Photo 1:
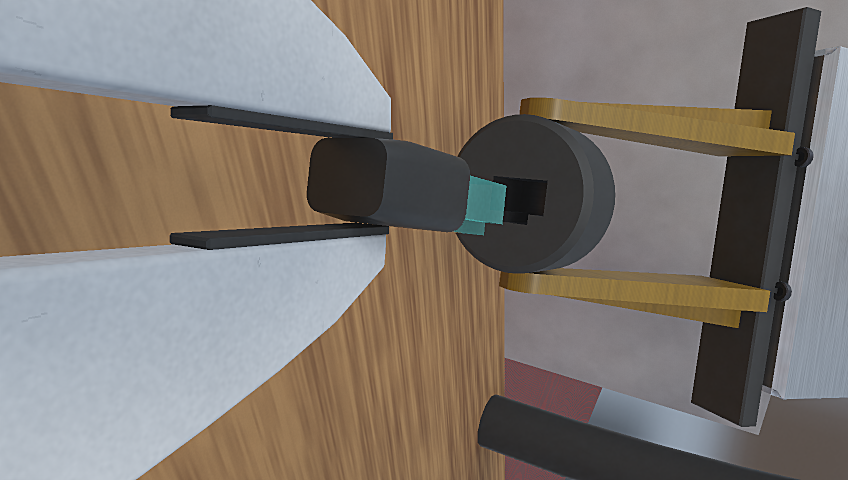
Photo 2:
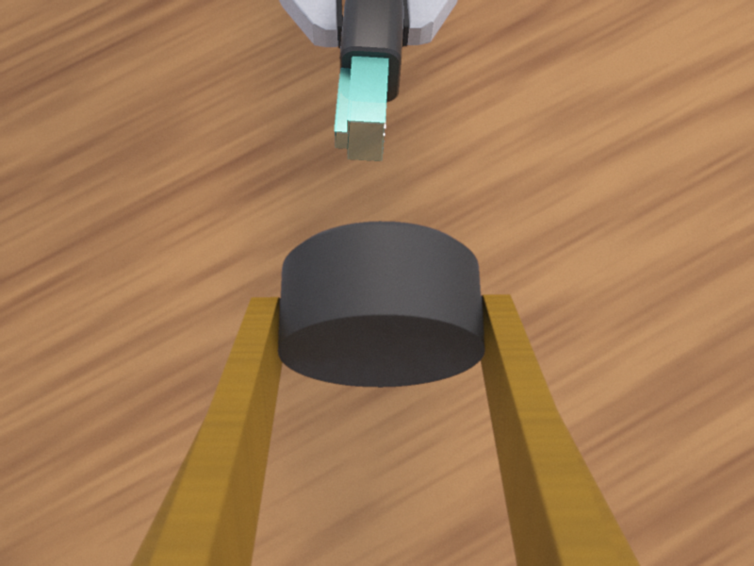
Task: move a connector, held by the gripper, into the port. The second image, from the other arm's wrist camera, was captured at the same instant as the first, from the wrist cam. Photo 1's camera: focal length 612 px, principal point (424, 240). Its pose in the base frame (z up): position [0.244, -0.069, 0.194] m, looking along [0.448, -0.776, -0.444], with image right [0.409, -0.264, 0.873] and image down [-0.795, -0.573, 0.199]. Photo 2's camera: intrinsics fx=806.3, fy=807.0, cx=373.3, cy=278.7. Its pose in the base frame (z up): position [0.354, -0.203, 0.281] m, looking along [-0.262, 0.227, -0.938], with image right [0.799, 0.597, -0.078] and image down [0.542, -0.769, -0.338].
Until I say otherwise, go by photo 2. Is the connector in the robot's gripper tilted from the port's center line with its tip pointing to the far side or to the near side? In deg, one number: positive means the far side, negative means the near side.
-1

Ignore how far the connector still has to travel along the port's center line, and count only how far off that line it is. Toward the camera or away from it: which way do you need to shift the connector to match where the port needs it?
Away

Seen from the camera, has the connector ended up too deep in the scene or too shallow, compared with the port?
Too shallow

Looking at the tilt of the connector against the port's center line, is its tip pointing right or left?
Left

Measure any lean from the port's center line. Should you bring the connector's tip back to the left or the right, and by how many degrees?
The right, 3°
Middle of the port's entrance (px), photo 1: (517, 195)
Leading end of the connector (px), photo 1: (475, 203)
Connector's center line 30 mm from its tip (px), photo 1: (366, 180)
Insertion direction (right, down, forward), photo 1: [0.55, -0.01, 0.84]
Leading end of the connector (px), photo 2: (365, 142)
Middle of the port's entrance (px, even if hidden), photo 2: (378, 261)
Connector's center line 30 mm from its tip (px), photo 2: (373, 18)
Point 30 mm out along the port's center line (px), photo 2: (377, 118)
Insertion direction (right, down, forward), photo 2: [0.01, 0.90, -0.43]
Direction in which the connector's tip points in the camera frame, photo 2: [-0.05, 0.89, -0.46]
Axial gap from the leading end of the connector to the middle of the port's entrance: 22.8 mm
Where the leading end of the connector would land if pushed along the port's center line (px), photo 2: (365, 254)
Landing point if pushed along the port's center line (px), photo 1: (527, 207)
